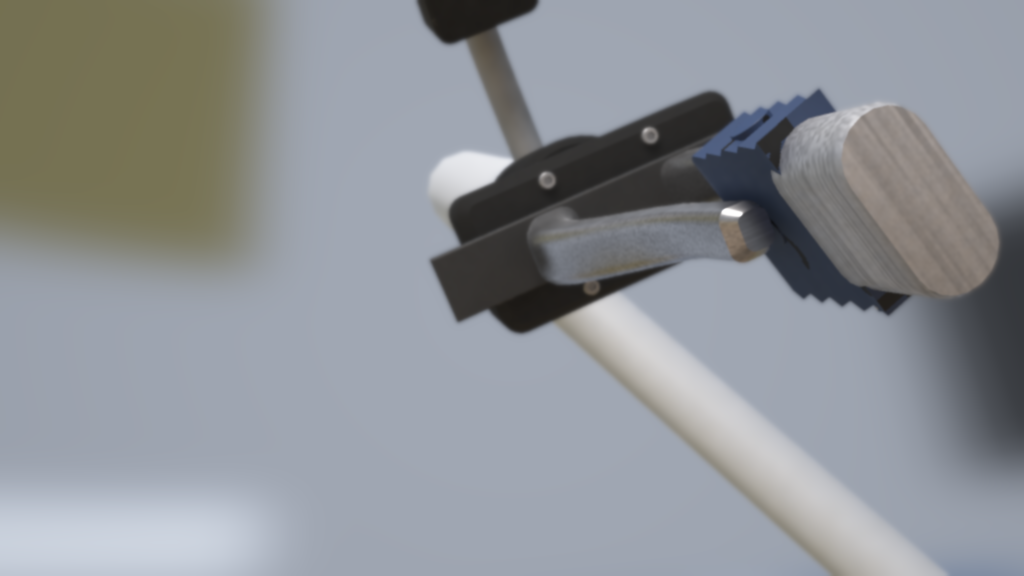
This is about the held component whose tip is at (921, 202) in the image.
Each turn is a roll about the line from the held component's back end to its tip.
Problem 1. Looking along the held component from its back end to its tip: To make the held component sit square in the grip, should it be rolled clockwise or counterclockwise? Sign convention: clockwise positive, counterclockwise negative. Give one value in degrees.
-17

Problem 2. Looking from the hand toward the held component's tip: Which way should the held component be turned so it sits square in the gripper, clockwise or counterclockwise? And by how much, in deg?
counterclockwise, 17°

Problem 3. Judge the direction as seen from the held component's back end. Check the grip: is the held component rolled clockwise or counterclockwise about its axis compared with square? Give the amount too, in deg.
clockwise, 17°
